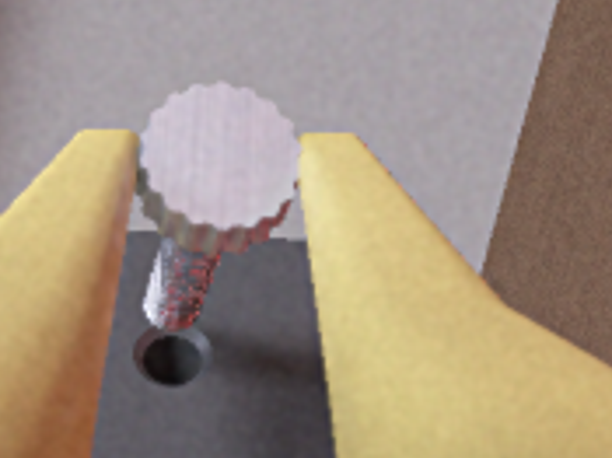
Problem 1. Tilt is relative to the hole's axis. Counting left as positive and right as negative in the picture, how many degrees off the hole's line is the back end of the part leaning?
-5°
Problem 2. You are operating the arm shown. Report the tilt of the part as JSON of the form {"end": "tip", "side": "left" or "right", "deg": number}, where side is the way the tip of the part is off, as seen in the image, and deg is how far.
{"end": "tip", "side": "left", "deg": 5}
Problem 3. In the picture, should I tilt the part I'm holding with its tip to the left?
No
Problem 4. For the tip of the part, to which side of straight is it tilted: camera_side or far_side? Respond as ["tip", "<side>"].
["tip", "far_side"]
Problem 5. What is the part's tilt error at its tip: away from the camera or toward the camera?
The tip is off by 15° away from the camera.
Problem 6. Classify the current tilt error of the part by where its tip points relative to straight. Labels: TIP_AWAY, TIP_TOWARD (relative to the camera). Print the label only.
TIP_AWAY
